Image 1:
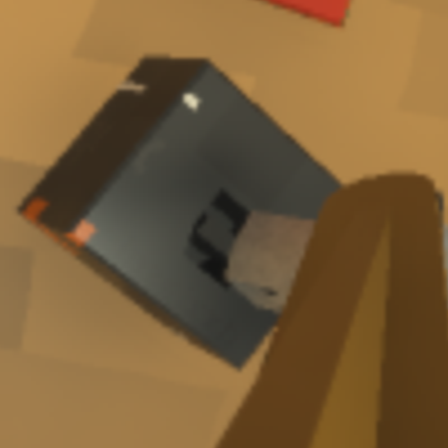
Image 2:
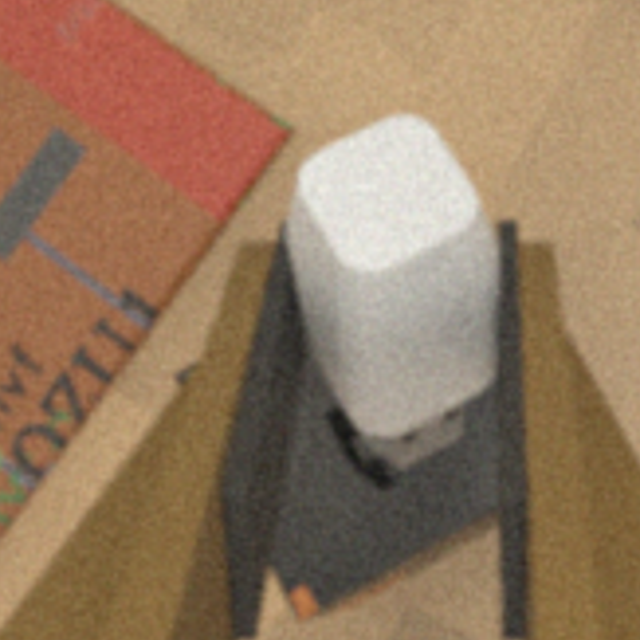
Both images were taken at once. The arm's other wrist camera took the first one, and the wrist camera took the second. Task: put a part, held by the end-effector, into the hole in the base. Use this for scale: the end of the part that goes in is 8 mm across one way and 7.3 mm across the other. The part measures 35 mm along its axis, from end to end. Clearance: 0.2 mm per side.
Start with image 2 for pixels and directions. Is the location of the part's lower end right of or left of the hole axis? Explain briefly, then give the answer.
Leading end at (409, 415), hole at (390, 431)
Gap along the axis ≈ 3.1 mm
Pushed straight in, it lands at (417, 417)
Its miss has a component of 26.1 px right
Scale that way ≈ 12.38 px/mm
Offset = 26.1 / 12.38 = 2.1 mm
So: Right

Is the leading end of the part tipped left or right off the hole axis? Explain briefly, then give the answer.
Leading end at (409, 415)
30 mm back along its center line: (391, 233)
If it were straight, that would be at (310, 393)
The difference has a component of 71.3 px right
At about 15.81 px/mm, that's 71.3 / 15.81 = 4.5 mm
Its tail end leans asin(4.5 / 30) = 9° that way, so its leading end points left
So: Left

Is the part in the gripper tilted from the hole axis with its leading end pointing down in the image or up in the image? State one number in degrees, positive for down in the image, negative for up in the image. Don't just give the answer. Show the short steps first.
Leading end at (409, 415)
30 mm back along its center line: (391, 233)
If it were straight, that would be at (310, 393)
The difference has a component of 161.5 px up in the image
At about 16.13 px/mm, that's 161.5 / 16.13 = 10.0 mm
Its tail end leans asin(10.0 / 30) = 19° that way, so its leading end points down in the image
So: 19

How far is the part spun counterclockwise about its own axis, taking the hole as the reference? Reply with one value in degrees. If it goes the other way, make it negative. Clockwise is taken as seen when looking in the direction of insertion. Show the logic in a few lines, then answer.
Across its leading end, its midline runs from (363, 439) to (454, 391)
Matched to the hole, that would run from (362, 437) to (455, 393)
So it's rolled about 2° counterclockwise
So: 2
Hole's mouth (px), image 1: (228, 243)
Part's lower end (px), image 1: (256, 261)
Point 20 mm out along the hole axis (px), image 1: (312, 273)
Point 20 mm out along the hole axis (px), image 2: (329, 420)
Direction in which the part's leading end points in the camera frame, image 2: [0.00, 0.47, 0.88]
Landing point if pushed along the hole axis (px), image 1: (244, 257)
